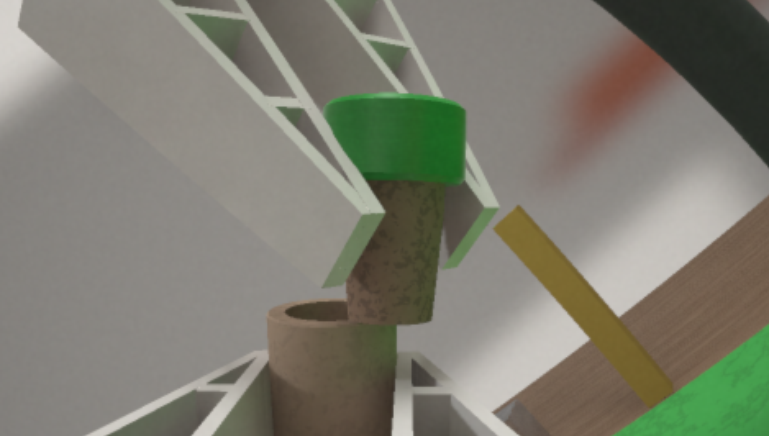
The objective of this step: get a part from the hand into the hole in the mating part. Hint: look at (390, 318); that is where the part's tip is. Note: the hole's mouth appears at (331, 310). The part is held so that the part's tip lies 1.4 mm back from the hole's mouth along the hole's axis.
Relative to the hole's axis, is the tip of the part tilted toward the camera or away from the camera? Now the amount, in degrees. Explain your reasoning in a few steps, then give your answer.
If it were straight, the part would be seen about 77° from end-on
It's seen about 81° from end-on
Its back end leans 81 - 77 = 4° away from the camera, so its tip points toward the camera
Answer: 4° toward

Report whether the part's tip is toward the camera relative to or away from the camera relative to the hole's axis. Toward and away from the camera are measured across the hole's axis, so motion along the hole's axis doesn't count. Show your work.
Tip at (390, 318), hole at (331, 310)
Gap along the axis ≈ 1.4 mm
Pushed straight in, it lands at (390, 326)
Its miss has a component of 16.6 px toward the camera
Scale that way ≈ 1.15 px/mm
Offset = 16.6 / 1.15 = 14.4 mm
Answer: Toward

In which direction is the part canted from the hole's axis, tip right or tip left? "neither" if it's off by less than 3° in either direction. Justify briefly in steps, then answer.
Tip at (390, 318)
30 mm back along its center line: (393, 152)
If it were straight, that would be at (389, 151)
The difference has a component of 4.7 px right
At about 5.62 px/mm, that's 4.7 / 5.62 = 0.8 mm
Its back end leans asin(0.8 / 30) = 2° that way, so its tip points left
Answer: neither
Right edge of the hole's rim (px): (378, 309)
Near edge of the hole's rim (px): (329, 321)
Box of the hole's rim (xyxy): [284, 301, 378, 320]
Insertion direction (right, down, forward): [0.00, 0.98, 0.18]
